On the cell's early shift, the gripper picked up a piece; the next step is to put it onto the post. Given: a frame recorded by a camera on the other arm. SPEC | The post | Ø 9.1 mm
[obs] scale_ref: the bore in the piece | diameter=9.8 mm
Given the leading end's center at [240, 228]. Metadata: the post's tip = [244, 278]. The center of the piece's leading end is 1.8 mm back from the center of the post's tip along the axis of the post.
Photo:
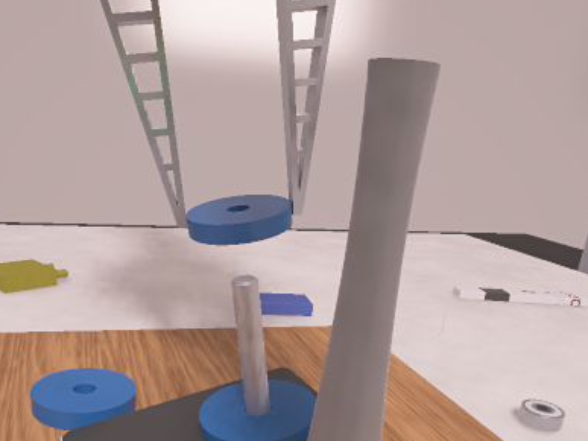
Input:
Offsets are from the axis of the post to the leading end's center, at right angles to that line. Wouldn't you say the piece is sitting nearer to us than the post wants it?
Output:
No
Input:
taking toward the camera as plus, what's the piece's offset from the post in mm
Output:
-59.2 mm
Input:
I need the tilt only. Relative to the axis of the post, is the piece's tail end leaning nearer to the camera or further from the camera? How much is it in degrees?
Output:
nearer, 2.0°
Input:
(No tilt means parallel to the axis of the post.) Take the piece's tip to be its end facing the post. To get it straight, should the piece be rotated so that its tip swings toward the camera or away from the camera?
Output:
Toward the camera
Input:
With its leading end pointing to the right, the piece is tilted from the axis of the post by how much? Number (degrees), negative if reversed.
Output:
+1.1
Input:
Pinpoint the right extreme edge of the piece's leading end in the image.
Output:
[292, 221]
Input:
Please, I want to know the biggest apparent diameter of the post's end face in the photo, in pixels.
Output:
21 px
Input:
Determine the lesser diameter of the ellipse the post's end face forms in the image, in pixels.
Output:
7 px
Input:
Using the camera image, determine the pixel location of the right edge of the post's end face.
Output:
[255, 277]
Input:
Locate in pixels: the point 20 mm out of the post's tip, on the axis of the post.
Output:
[238, 219]
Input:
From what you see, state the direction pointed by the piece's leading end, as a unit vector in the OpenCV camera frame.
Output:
[0.11, 0.88, 0.46]
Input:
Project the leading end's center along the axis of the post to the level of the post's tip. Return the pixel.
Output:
[241, 232]
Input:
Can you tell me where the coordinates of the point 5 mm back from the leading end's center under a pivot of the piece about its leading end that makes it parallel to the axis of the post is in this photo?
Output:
[239, 216]
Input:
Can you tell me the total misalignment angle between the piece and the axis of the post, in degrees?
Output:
2.3°
